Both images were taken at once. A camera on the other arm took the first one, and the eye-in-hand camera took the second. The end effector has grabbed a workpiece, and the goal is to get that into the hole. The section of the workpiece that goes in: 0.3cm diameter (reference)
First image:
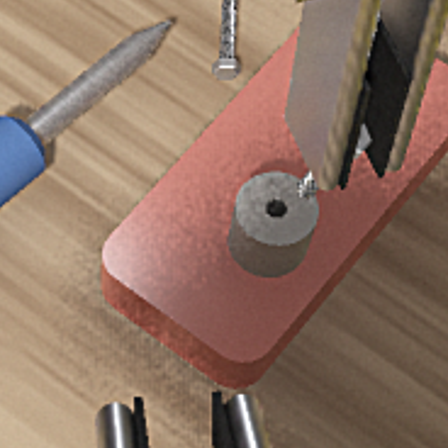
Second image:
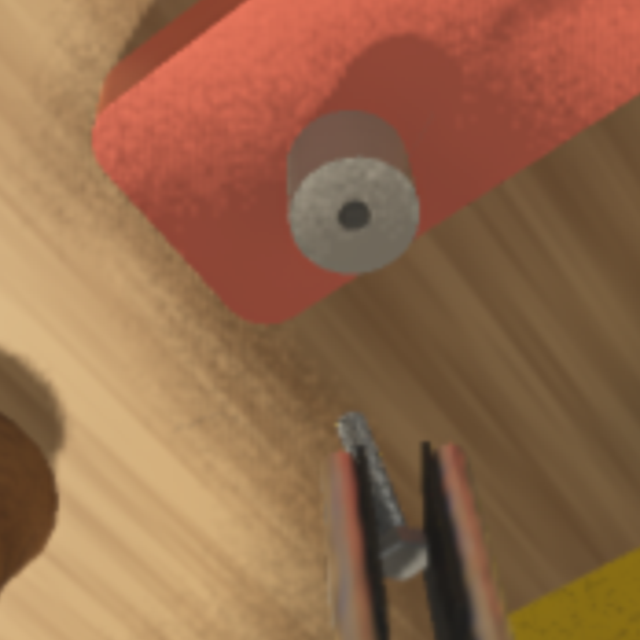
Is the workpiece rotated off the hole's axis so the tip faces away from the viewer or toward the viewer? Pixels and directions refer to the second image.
Toward
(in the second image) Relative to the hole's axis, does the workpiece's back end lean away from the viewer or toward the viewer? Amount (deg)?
9° away
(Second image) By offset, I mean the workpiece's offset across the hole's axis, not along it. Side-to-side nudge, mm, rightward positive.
3 mm
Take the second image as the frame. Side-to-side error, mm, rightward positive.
-3 mm
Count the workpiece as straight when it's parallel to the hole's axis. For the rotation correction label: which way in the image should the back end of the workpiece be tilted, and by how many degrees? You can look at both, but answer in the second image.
Left, 10°
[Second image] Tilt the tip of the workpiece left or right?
Right
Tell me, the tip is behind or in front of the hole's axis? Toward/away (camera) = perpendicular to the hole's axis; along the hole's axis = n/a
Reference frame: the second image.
Behind
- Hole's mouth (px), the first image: (276, 208)
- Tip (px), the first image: (305, 189)
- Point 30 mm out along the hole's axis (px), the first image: (303, 108)
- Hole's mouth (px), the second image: (354, 217)
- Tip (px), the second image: (351, 421)
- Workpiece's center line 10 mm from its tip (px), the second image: (379, 497)
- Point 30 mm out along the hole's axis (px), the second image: (379, 377)
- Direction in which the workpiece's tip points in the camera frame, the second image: [-0.21, -0.68, 0.71]
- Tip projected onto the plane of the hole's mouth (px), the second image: (336, 295)
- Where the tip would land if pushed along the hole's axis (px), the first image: (284, 260)
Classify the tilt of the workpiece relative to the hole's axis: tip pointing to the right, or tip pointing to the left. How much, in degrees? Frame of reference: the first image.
Unclear from this view: somewhere between 21° left and 11° right. I'd look again from closer, or from another side.
